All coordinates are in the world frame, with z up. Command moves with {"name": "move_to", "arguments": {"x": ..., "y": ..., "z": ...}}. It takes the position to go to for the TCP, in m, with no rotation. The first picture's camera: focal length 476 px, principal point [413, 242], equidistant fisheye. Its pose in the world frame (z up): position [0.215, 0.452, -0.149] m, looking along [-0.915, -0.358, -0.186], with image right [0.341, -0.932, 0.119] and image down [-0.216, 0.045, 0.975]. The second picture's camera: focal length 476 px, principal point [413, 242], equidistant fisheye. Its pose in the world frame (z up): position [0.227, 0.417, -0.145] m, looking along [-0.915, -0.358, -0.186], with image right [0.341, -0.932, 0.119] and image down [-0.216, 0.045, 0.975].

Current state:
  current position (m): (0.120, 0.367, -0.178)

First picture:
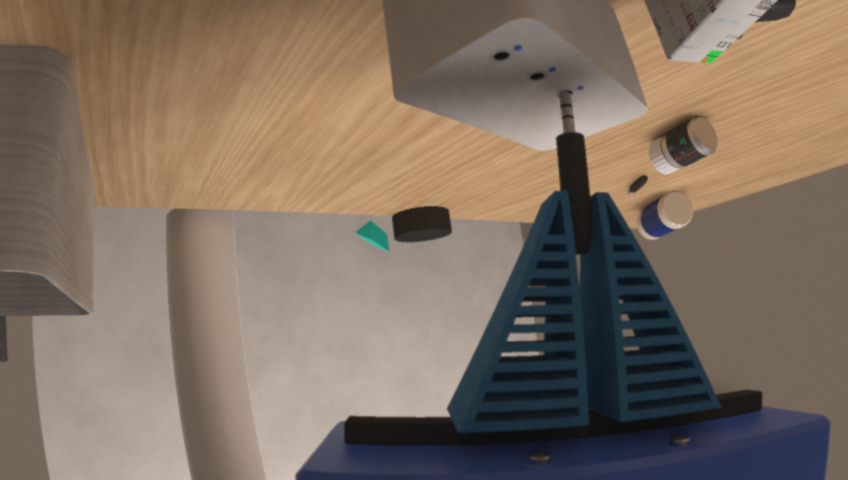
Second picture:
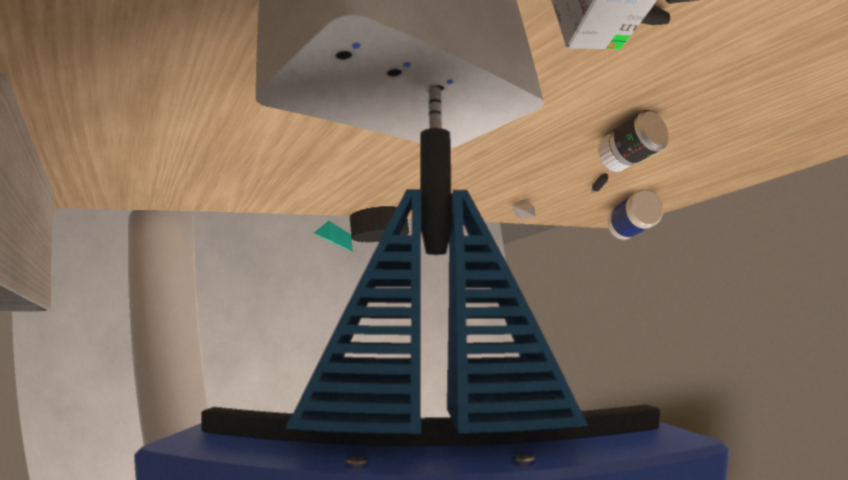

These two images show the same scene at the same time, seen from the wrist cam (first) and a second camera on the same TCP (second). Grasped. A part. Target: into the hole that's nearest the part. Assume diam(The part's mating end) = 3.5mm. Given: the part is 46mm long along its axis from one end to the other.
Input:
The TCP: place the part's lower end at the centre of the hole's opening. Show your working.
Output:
Now at (0.120, 0.367, -0.178)
Move by (0.000, -0.001, 0.000)
x: 0.120 + 0.000 = 0.120
y: 0.367 - 0.001 = 0.366
z: -0.178 + 0.000 = -0.178
Answer: {"name": "move_to", "arguments": {"x": 0.120, "y": 0.366, "z": -0.178}}
